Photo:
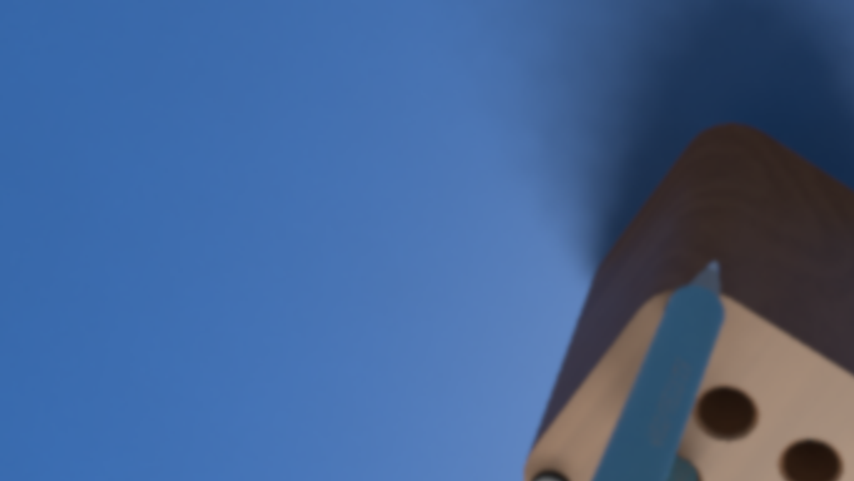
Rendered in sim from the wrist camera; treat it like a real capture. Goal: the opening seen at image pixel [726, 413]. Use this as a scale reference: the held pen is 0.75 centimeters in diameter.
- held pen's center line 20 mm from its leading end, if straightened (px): [696, 346]

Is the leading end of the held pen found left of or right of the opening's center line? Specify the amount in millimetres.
5.5 mm left
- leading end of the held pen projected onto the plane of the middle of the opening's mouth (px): [716, 256]
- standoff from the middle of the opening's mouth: 1.9 mm

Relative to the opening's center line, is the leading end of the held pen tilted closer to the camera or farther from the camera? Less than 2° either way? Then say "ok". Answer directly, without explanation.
ok
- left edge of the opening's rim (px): [697, 407]

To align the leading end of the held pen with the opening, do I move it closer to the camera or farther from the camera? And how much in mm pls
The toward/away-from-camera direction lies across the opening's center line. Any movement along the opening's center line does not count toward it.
24.3 mm farther
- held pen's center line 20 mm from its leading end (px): [682, 346]

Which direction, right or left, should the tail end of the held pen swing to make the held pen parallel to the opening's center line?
right

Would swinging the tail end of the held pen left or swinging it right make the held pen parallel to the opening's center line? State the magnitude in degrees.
5° right
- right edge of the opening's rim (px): [754, 419]
